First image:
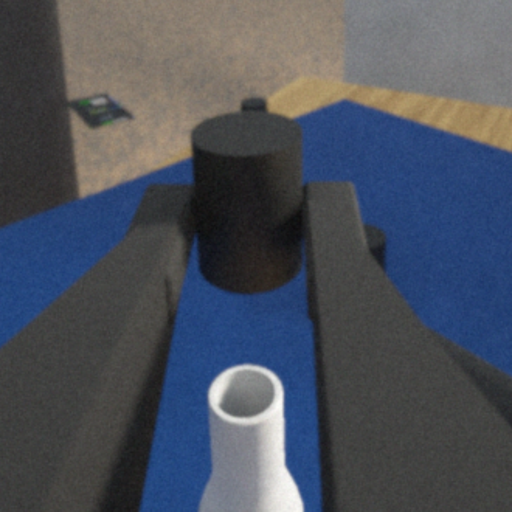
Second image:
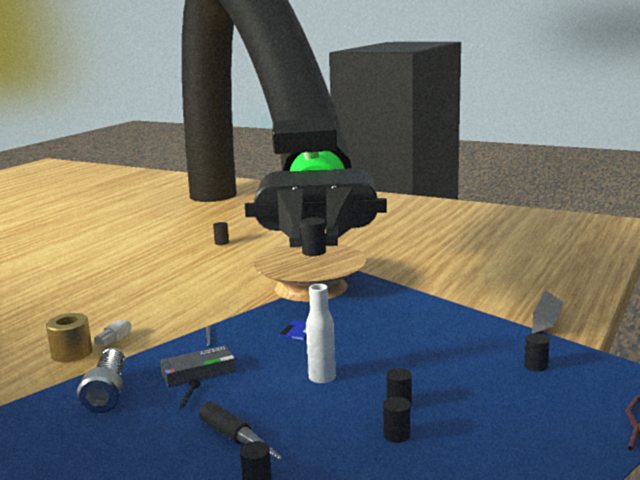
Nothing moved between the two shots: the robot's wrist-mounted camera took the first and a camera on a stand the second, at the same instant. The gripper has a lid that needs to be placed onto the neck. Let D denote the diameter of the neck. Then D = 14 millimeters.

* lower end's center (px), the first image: [251, 261]
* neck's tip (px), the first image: [245, 392]
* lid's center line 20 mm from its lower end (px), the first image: [247, 157]
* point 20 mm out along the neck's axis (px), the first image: [241, 302]
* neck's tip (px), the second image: [318, 287]
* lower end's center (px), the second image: [314, 252]
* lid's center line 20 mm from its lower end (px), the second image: [313, 227]
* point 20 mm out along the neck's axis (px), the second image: [317, 262]
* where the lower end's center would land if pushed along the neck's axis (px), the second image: [315, 287]
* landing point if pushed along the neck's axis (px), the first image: [256, 392]
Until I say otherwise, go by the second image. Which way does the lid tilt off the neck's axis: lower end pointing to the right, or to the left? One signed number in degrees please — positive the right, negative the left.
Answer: 0
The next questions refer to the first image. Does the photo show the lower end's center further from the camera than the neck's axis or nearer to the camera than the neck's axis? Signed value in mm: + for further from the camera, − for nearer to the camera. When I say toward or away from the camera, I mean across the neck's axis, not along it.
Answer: -0.2
